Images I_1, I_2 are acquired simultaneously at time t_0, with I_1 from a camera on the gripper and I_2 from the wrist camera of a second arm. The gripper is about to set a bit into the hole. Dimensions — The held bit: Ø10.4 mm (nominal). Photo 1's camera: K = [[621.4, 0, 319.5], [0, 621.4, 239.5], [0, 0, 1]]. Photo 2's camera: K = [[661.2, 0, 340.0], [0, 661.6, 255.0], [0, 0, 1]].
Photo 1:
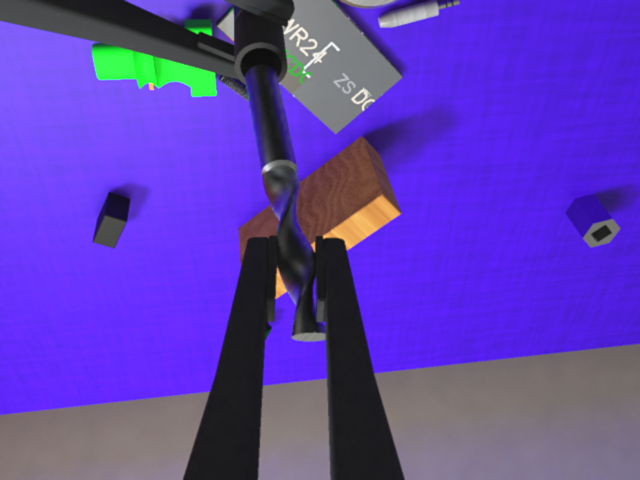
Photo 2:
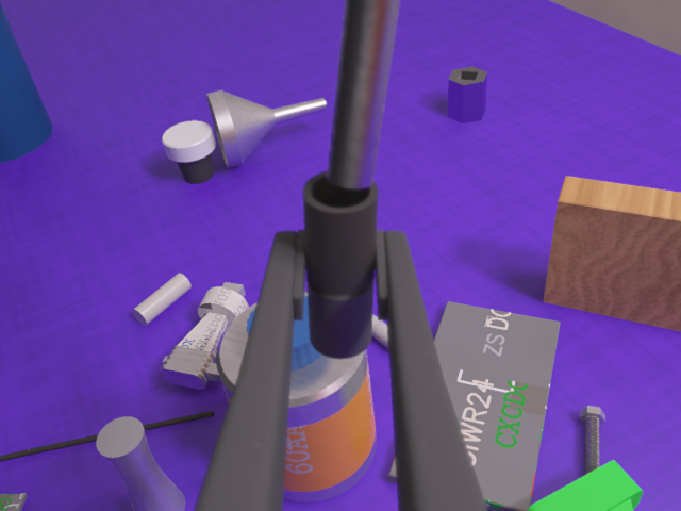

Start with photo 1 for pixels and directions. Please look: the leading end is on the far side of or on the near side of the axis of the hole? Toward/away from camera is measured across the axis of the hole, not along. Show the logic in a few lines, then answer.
Photo 1: leading end at (260, 75), hole at (261, 66)
Photo 2: leading end at (349, 182), hole at (340, 190)
Let g be the gap along the axis, d the offset away from photo 1's camera, and s the offset to the right in photo 1
s ≈ -0.3 mm
In photo 1 it looks 2.6 mm out along the axis: 0.52 g + 0.85 d = 2.6
In photo 2 it looks 1.7 mm out along the axis: 0.82 g + 0.27 d + 0.51 s = 1.7
Solving: g = 1.6 mm, d = 2.1 mm
=> Far side
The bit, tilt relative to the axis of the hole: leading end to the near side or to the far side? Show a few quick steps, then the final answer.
If it were straight, the bit would be seen about 32° from end-on
It's seen about 42° from end-on
Its back end leans 42 - 32 = 10° to the far side, so its leading end points to the near side
=> Near side
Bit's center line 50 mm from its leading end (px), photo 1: (284, 198)
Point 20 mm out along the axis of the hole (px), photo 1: (263, 103)
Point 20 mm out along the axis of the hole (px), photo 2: (340, 108)
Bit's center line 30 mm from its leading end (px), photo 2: (367, 44)
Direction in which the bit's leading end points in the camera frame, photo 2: [-0.11, 0.85, 0.52]
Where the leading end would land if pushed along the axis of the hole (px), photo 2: (349, 188)
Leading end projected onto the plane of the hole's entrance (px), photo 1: (260, 72)
